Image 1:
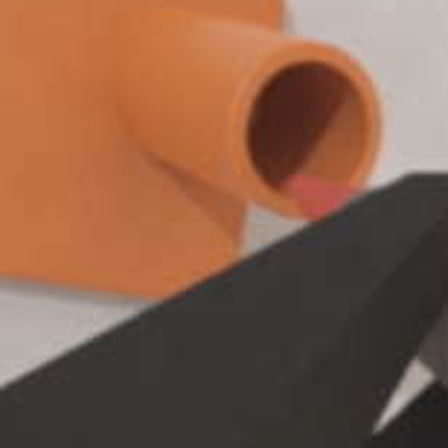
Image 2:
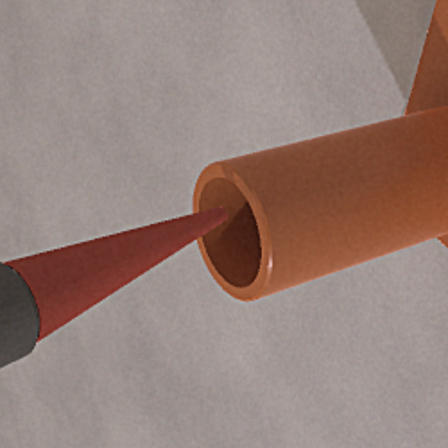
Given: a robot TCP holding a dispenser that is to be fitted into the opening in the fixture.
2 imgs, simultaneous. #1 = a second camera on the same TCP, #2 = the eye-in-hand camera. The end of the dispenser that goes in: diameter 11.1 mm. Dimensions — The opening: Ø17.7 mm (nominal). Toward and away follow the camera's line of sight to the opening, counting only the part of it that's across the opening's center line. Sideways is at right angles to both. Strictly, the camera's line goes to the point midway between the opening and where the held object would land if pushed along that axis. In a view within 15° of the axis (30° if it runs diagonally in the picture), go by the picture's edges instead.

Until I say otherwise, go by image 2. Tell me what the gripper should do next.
Swing the dispenser's back end 6° toward the top of the picture and 9° to the far side, pivoting on its tip. Move the dispenser 0.3 cm toward the bottom of the picture and 0.6 cm to the far side. Then guide it straight in.
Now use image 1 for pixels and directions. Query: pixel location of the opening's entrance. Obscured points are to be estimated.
(308, 131)
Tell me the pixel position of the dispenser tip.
(296, 184)
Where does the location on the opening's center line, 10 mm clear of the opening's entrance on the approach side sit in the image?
(343, 143)
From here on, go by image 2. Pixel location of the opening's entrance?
(228, 232)
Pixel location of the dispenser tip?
(222, 213)
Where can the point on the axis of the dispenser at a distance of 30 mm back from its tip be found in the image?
(54, 287)
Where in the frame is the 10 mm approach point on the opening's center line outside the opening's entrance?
(172, 249)
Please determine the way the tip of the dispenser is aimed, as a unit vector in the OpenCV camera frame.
[0.63, -0.25, 0.74]
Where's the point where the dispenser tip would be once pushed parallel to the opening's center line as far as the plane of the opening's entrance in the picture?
(242, 208)
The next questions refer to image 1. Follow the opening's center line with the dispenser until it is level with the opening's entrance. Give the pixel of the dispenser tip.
(284, 179)
